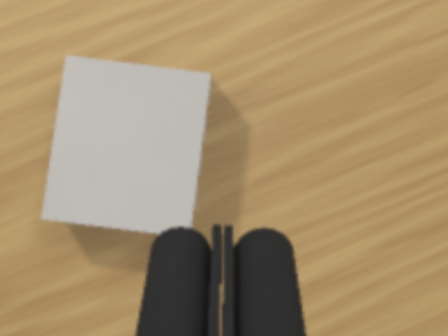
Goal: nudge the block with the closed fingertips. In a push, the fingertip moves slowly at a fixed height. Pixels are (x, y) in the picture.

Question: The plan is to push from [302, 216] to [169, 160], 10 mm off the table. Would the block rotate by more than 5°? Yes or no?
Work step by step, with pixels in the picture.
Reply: In the picture, it goes mostly left.
The center of mass is at [132, 144].
The push's line passes through the center of mass.
Pushing left, through the center of mass, slides it with almost no turn.
Answer: No
